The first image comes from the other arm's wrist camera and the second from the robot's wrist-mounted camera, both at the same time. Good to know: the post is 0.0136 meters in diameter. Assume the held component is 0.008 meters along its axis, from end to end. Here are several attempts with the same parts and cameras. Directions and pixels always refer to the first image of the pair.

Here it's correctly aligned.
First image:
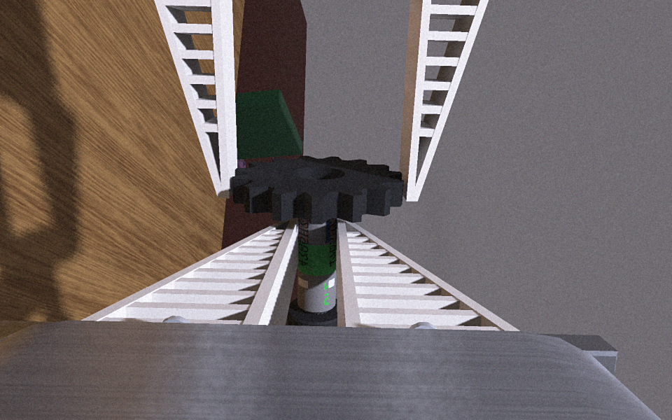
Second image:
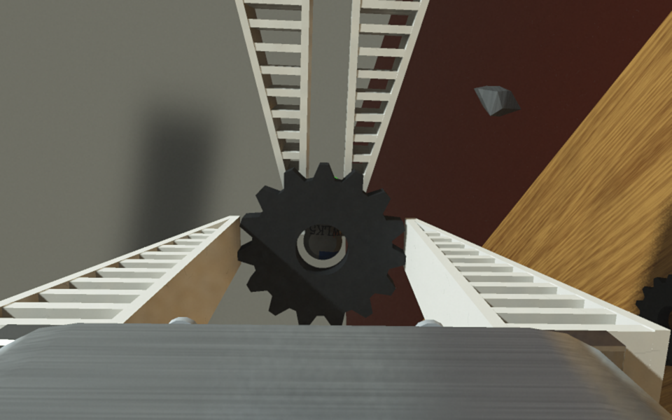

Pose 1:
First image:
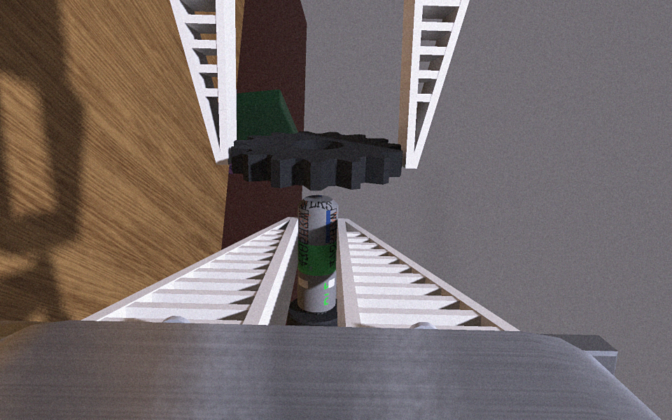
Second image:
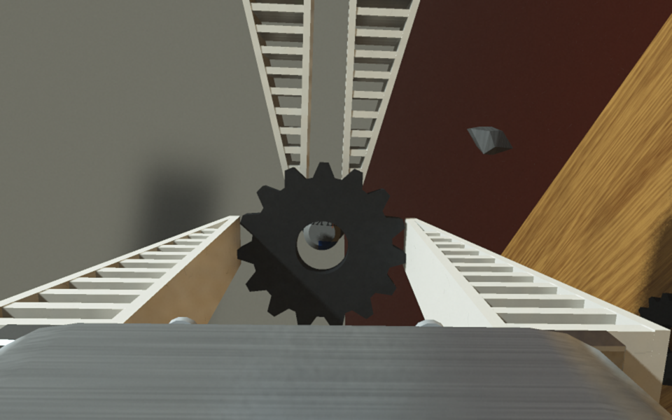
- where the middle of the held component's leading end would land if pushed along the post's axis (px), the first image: (316, 196)

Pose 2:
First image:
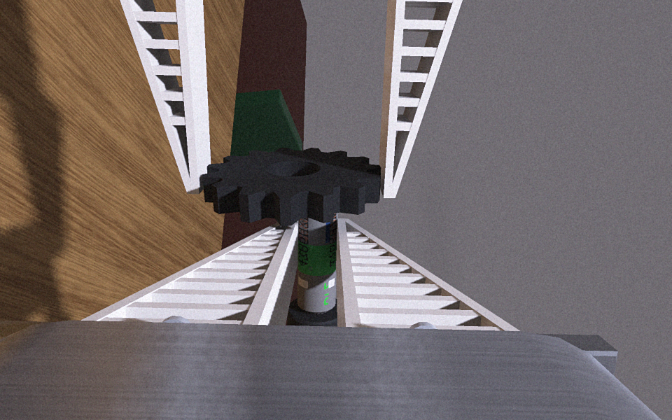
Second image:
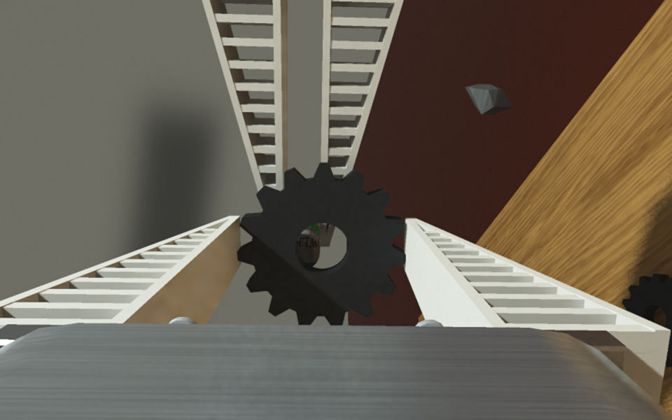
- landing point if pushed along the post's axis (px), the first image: (293, 202)

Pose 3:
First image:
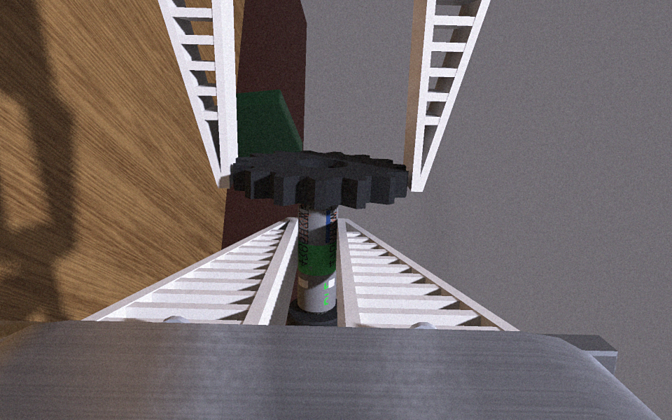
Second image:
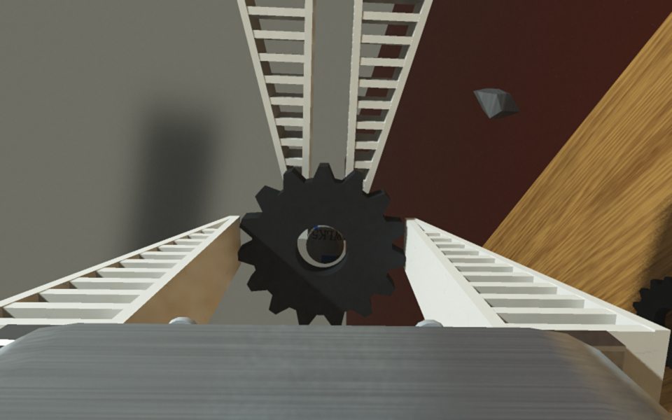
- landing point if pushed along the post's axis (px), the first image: (320, 201)

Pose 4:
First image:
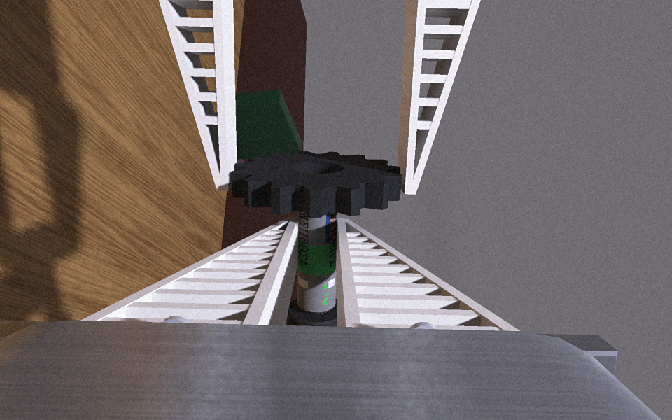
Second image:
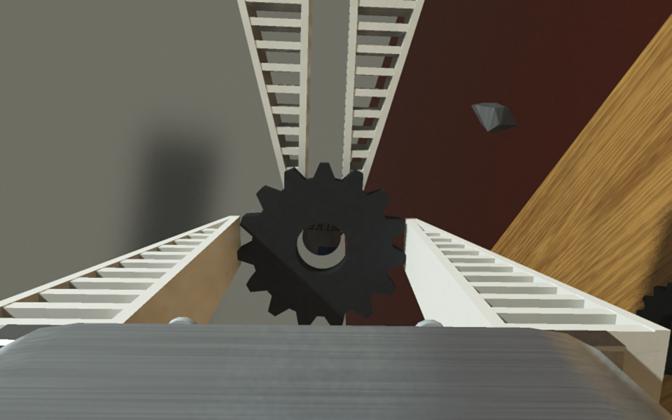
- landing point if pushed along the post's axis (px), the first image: (316, 197)
